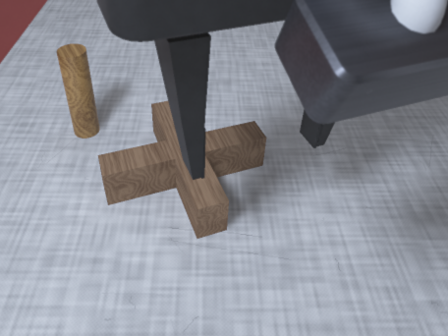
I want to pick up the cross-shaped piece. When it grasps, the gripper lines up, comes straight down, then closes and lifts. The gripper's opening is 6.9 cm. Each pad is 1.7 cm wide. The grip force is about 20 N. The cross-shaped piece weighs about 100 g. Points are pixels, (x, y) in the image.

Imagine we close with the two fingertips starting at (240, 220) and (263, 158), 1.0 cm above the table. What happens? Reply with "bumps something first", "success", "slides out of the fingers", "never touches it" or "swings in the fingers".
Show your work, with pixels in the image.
Way in: a finger hits the cross-shaped piece at (256, 136).
Answer: bumps something first
